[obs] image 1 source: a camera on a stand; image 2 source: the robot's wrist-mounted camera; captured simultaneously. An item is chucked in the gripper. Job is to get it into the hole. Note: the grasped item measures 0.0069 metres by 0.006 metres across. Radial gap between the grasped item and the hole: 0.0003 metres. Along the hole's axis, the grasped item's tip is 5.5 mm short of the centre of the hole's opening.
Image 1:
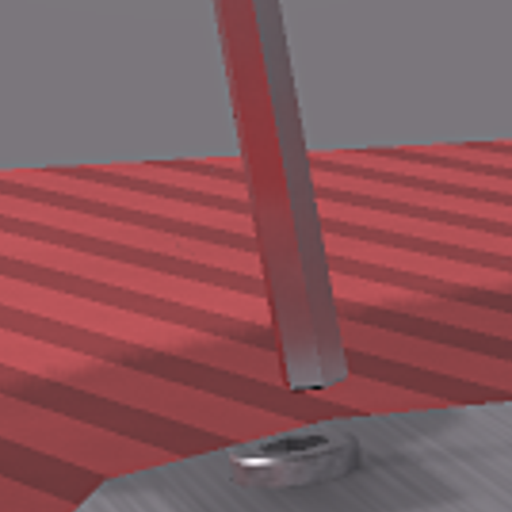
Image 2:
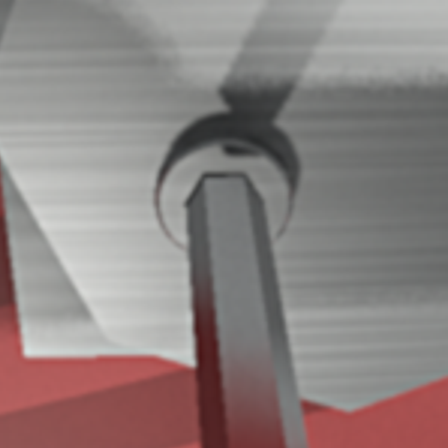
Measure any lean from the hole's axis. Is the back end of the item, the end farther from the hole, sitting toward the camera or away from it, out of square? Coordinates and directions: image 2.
Away from it
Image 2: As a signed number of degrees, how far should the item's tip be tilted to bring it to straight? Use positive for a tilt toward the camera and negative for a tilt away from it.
-3°
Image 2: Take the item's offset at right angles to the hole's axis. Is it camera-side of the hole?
Yes.
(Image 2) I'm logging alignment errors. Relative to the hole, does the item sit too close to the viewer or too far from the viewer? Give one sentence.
It sits too close to the viewer.
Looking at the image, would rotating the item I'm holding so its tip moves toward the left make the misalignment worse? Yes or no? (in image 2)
Yes
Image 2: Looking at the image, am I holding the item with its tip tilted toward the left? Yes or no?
Yes
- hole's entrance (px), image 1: [293, 444]
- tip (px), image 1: [315, 383]
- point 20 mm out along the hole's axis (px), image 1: [265, 240]
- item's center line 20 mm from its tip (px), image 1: [279, 183]
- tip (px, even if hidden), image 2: [224, 203]
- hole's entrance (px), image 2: [224, 204]
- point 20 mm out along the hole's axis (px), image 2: [230, 329]
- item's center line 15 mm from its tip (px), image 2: [237, 308]
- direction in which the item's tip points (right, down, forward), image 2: [-0.10, -0.48, 0.87]
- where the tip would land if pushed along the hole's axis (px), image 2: [223, 175]
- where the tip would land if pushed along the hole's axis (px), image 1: [323, 439]
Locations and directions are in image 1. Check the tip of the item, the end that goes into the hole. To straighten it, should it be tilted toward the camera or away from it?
Toward the camera
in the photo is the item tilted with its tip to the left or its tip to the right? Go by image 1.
right
